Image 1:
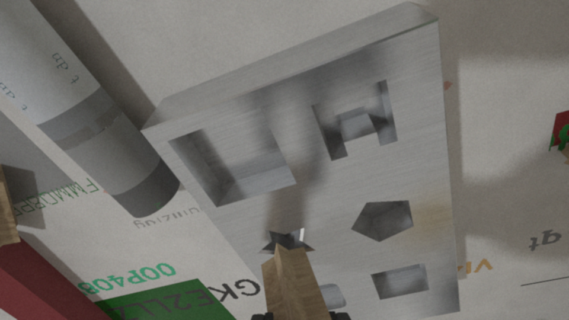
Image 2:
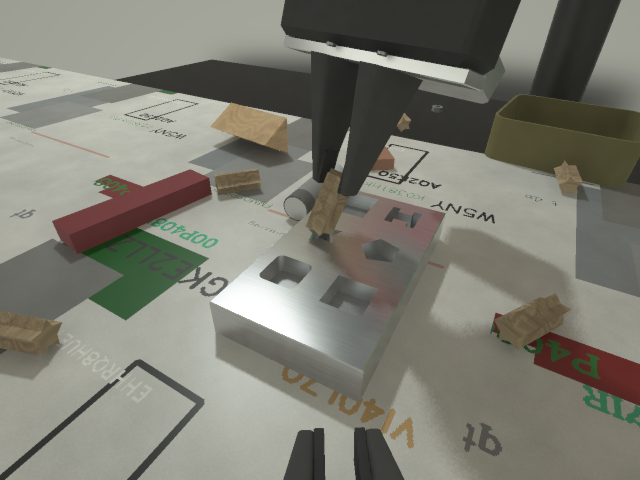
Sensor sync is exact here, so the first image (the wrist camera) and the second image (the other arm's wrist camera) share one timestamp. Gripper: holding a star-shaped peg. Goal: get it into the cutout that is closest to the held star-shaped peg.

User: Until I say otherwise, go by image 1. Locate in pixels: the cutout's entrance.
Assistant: [286, 245]
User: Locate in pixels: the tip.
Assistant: [285, 261]
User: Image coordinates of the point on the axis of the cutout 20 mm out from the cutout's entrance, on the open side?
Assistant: [287, 295]
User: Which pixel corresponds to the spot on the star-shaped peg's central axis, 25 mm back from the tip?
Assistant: [298, 312]
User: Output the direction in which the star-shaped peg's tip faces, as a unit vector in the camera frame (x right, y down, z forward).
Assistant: [-0.16, -0.29, 0.94]
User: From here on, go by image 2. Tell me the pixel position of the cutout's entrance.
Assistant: [323, 232]
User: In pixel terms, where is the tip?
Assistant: [318, 228]
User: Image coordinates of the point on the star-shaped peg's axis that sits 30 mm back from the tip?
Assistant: [337, 184]
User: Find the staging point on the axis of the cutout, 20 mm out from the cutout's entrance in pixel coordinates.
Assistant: [324, 204]
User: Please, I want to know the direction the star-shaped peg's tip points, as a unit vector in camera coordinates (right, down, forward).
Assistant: [-0.36, 0.82, 0.45]
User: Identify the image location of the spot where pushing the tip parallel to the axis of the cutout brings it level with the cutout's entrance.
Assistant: [318, 234]
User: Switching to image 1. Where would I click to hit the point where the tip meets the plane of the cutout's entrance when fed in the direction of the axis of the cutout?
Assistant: [284, 251]
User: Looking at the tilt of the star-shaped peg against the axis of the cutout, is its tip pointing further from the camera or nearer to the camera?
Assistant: Further
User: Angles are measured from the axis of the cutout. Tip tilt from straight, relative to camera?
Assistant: 19° away from the camera.
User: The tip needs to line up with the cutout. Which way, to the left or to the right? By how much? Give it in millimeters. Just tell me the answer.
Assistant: Right, 0.5 mm
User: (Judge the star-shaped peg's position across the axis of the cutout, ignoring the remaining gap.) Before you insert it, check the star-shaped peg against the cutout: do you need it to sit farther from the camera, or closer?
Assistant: Closer
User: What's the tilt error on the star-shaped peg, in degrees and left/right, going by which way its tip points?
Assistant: 9° left
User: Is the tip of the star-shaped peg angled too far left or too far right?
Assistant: Too far left
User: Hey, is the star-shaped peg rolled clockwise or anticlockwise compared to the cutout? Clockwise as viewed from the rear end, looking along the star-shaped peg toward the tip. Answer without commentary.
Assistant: Clockwise
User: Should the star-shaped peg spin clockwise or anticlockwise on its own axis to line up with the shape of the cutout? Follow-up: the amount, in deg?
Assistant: Anticlockwise, 20°
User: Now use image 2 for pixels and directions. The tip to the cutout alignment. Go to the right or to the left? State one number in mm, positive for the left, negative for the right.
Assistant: -3.1
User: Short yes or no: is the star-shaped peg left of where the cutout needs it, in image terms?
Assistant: Yes
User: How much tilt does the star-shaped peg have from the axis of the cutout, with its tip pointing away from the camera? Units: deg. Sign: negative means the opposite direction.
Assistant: -7
